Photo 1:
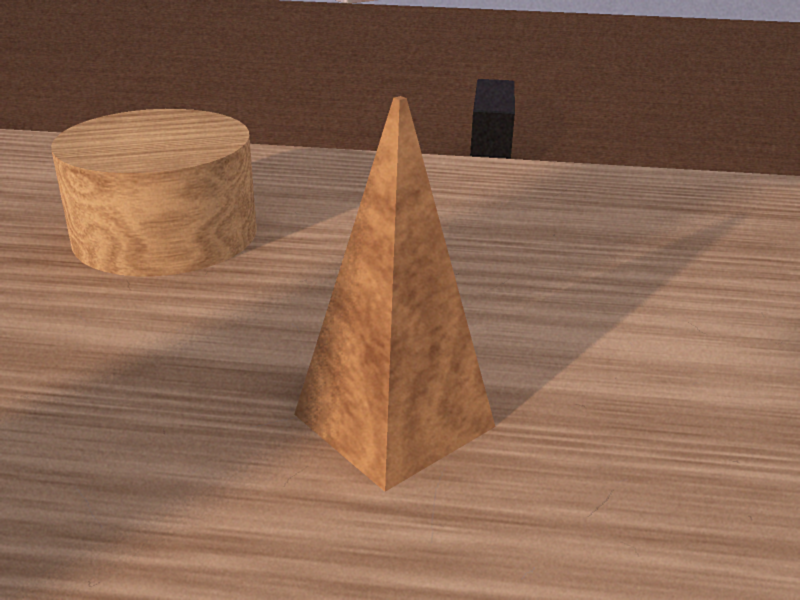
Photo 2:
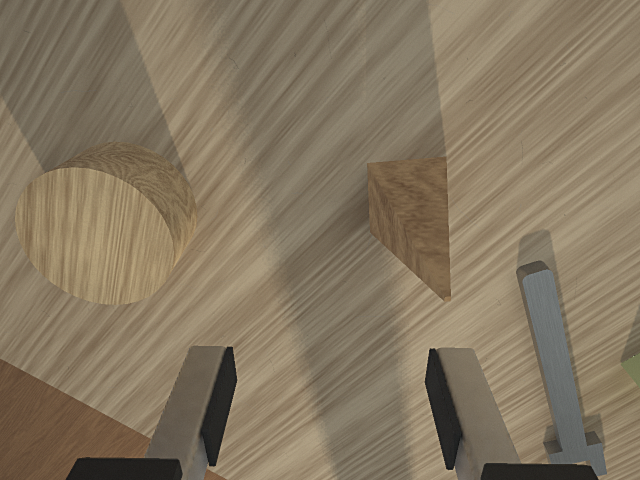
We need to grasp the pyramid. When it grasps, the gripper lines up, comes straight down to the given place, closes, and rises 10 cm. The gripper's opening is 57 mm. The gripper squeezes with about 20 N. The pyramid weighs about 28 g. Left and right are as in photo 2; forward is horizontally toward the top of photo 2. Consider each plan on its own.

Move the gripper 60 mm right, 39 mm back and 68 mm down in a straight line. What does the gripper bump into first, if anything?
Nothing

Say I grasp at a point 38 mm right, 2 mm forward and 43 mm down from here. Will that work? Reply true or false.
true

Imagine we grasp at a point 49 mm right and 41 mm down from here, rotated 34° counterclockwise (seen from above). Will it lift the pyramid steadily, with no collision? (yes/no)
no

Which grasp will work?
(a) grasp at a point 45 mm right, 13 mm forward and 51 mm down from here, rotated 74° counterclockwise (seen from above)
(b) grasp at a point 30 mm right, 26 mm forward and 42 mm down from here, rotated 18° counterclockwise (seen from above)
(a)

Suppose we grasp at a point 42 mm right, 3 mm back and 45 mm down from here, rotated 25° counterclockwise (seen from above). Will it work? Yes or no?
No

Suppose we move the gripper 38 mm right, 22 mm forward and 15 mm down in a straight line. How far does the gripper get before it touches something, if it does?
All the way

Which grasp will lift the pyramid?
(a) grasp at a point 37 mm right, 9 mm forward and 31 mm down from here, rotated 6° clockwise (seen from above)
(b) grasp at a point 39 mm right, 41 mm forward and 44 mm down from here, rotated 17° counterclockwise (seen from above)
(a)

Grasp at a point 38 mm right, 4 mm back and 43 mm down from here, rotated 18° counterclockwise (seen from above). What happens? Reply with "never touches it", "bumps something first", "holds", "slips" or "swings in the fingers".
slips
